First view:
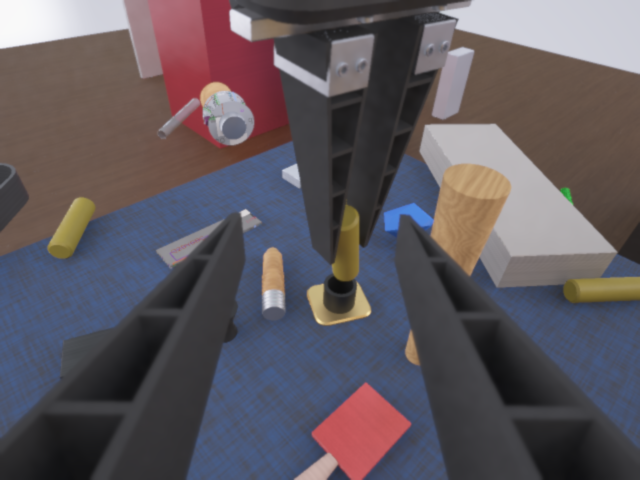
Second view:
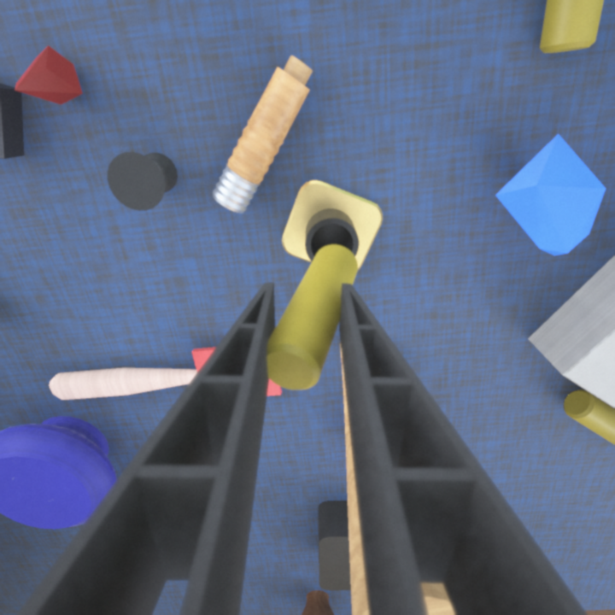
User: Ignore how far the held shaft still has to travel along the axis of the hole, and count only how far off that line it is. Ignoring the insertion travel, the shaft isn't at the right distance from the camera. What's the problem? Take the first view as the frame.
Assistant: It's too close to the camera.
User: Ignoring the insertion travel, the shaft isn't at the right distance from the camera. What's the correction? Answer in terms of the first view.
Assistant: Move it farther from the camera.
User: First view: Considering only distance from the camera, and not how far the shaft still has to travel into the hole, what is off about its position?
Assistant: It is too close to the camera
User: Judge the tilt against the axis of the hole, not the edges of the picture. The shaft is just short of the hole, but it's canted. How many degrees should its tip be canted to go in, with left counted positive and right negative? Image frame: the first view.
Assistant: +5°
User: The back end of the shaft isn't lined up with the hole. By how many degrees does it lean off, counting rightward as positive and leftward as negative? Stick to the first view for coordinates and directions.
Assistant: -5°
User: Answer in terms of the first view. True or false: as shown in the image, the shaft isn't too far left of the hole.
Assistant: True
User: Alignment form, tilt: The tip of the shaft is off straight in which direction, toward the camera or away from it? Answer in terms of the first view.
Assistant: The tip is off straight by 18° away from the camera.
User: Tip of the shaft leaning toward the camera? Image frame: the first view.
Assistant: No
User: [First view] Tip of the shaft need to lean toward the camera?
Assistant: Yes
